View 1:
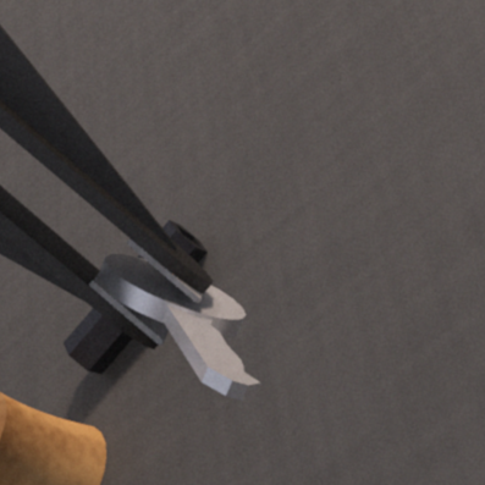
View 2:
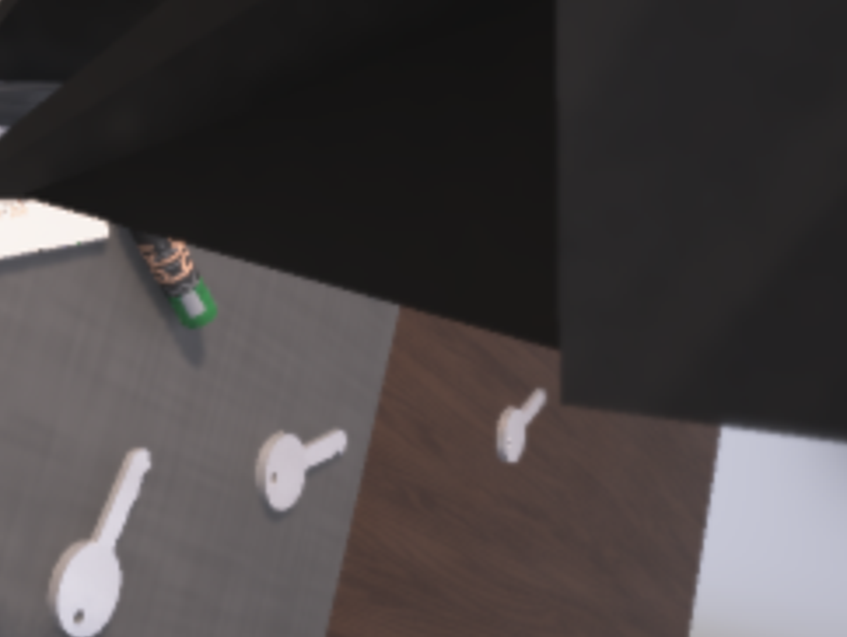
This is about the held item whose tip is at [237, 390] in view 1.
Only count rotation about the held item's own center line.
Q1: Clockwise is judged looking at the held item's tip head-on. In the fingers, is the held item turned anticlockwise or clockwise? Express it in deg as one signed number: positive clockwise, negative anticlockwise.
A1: -19
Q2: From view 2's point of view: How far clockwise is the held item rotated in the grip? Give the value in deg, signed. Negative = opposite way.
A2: 19
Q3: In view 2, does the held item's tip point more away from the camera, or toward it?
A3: Away
